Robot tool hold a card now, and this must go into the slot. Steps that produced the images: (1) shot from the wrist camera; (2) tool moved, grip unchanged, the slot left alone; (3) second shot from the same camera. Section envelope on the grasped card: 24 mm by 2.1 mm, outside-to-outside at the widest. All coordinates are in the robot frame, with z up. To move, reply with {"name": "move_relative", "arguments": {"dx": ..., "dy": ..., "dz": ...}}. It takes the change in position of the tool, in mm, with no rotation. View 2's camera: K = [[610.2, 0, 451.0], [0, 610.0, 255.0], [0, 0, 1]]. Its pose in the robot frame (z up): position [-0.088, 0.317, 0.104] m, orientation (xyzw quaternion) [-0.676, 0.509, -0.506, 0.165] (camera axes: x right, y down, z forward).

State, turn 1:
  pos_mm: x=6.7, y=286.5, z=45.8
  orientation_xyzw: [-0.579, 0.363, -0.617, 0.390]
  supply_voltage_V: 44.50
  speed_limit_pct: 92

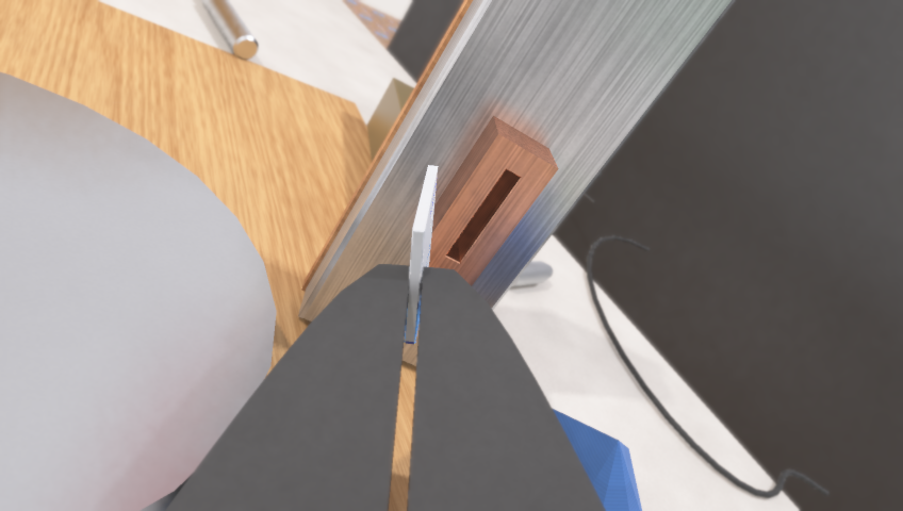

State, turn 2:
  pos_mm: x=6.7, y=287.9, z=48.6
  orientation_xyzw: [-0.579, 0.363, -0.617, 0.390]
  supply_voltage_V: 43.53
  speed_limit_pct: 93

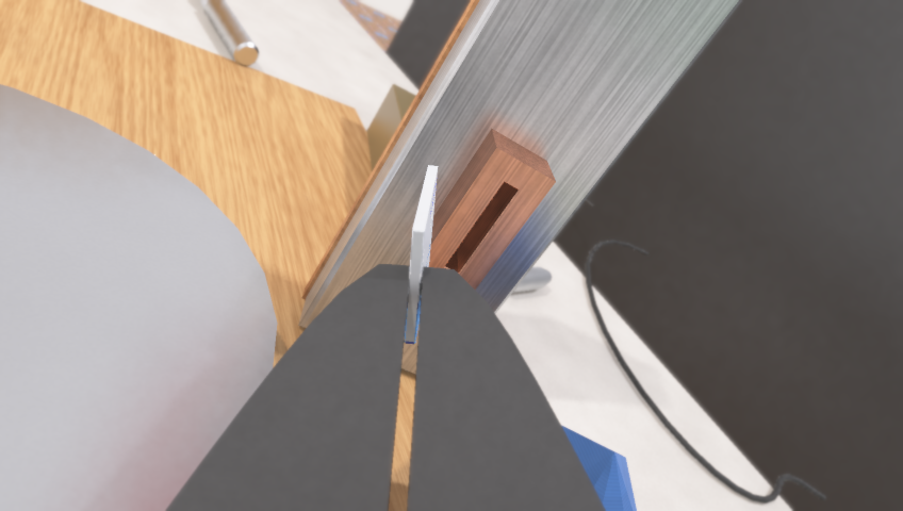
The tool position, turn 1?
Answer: x=6.7, y=286.5, z=45.8
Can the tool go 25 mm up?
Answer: {"name": "move_relative", "arguments": {"dx": 0.0, "dy": 0.0, "dz": 25.0}}
